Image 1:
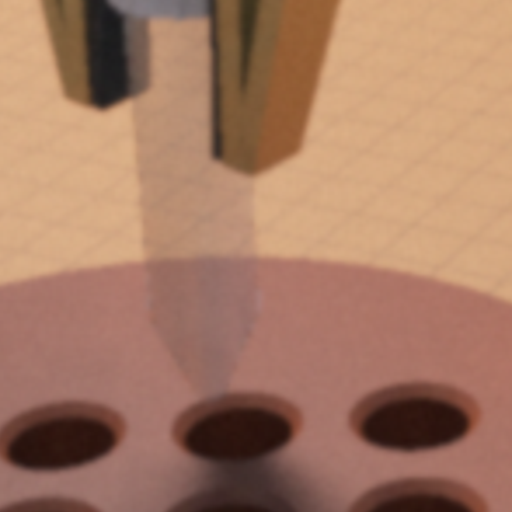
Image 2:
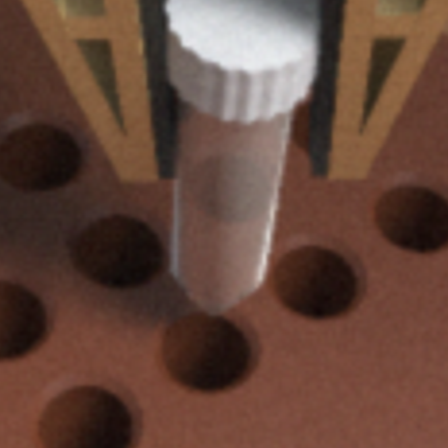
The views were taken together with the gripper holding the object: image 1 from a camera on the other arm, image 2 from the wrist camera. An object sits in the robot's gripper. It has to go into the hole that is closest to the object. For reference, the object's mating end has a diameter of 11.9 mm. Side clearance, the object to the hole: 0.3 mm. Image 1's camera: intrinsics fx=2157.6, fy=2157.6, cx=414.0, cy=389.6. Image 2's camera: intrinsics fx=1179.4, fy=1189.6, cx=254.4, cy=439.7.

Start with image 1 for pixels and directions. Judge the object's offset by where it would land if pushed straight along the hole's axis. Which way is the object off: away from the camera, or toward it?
toward
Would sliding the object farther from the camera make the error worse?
No
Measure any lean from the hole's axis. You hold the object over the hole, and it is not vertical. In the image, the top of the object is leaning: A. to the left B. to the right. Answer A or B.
B
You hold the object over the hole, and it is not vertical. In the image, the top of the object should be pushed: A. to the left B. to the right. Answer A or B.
A
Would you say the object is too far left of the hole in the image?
Yes
